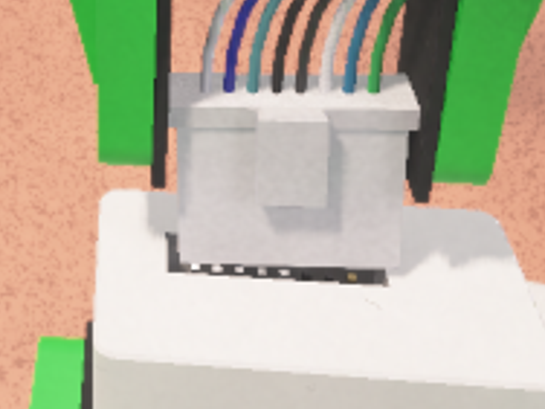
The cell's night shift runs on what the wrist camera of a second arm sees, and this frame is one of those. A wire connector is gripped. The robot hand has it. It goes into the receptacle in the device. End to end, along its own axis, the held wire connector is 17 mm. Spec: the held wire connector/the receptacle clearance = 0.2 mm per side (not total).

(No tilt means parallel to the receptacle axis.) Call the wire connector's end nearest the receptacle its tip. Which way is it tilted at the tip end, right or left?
right
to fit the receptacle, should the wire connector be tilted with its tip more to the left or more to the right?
left
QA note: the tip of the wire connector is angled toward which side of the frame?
Right
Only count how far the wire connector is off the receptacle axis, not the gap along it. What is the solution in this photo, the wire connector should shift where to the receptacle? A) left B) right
A
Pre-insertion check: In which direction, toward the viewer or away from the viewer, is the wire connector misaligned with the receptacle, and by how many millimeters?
Away from the viewer, 0.7 mm
